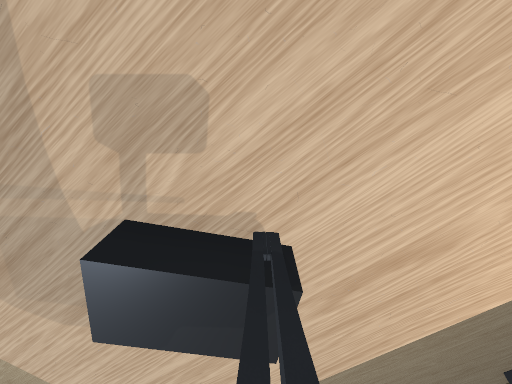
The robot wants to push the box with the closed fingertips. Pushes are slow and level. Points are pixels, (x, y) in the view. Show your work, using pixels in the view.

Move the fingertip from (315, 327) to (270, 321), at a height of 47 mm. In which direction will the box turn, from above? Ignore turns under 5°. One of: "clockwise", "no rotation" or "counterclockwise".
Center of mass: (199, 290)
Looking along the push, its line passes 1 mm left of the center of mass.
That leaves almost no lever to turn it.
Answer: no rotation
